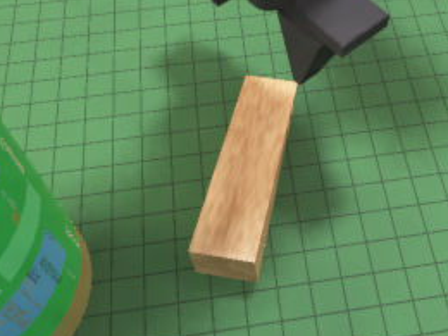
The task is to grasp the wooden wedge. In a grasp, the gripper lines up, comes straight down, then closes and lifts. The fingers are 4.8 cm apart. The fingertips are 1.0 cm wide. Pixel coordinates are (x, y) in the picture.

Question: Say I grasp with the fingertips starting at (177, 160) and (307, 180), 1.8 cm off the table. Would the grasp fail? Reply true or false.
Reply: true
